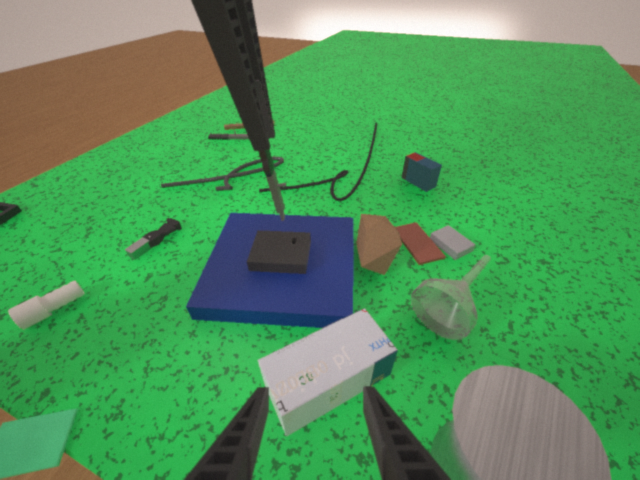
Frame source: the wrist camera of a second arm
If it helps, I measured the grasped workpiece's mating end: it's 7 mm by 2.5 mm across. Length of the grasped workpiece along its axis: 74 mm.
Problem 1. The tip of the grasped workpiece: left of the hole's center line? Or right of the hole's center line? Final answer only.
Left
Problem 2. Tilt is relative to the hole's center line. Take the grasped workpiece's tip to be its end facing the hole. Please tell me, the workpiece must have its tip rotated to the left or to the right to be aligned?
To the left.
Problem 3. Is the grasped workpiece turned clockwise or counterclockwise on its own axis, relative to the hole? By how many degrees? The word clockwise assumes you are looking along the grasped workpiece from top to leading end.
Unclear from this view: somewhere between 25° clockwise and 20° counterclockwise. I'd look again from closer, or from another side.
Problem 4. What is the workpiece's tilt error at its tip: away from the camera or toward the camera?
The tip is off by 2° toward the camera.
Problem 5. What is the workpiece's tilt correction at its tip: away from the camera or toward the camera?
The tip needs 2° away from the camera.
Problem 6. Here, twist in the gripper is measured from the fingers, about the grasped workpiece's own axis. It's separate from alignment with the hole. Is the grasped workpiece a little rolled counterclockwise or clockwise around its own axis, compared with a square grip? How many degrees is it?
Unclear from this view: somewhere between 30° clockwise and 14° counterclockwise. I'd look again from closer, or from another side.
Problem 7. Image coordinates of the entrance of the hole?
(294, 240)
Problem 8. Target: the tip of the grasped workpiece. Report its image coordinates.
(283, 218)
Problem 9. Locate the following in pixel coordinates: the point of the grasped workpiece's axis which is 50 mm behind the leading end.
(267, 163)
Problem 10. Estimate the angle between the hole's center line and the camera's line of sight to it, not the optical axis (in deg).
48°
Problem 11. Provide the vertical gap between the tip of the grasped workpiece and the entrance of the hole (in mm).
27 mm
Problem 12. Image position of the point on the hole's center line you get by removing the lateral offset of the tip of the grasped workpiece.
(291, 216)
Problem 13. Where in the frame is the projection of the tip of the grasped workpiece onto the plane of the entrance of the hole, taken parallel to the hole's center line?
(286, 242)
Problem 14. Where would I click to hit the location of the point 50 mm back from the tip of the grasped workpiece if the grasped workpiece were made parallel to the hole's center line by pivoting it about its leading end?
(277, 163)
